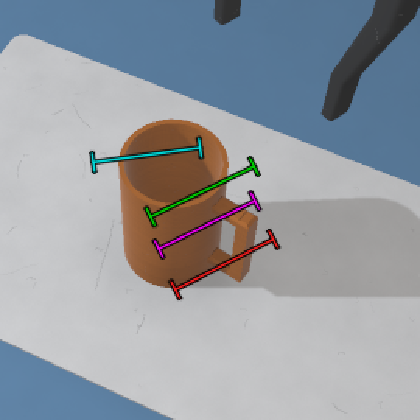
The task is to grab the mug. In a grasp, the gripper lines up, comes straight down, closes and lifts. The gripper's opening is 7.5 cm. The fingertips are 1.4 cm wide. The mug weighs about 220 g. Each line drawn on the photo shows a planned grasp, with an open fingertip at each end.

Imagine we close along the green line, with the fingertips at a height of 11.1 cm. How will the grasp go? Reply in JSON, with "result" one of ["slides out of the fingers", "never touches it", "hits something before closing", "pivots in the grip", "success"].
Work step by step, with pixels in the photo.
Open fingertips: (150, 216) and (254, 166)
Way in: clear.
Between the pads: nothing. They close 0.8 cm short of it.
Answer: {"result": "never touches it"}
